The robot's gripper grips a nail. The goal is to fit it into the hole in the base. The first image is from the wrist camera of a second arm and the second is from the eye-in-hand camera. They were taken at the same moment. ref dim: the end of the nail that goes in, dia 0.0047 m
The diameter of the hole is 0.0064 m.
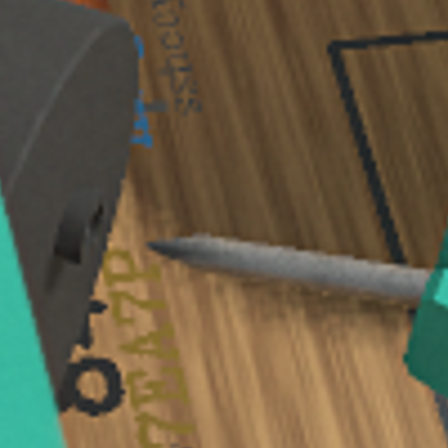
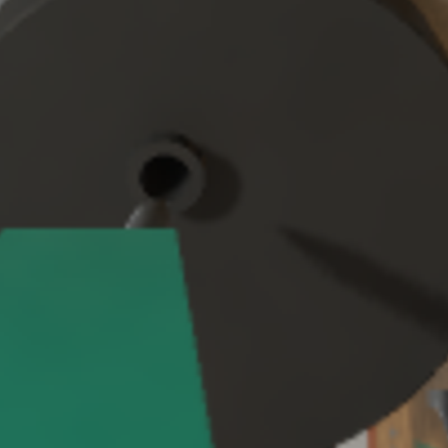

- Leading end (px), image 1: [146, 244]
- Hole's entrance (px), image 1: [93, 228]
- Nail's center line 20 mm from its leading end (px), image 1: [301, 269]
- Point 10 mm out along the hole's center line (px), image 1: [167, 253]
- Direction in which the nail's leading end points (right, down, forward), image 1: [-0.95, -0.16, 0.28]
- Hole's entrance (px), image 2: [165, 178]
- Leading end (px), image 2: [162, 201]
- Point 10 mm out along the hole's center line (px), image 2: [163, 211]
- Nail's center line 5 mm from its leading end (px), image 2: [154, 216]
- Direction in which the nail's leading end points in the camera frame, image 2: [0.14, -0.41, 0.90]
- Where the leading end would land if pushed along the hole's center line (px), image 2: [163, 178]
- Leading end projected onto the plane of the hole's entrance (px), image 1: [93, 227]
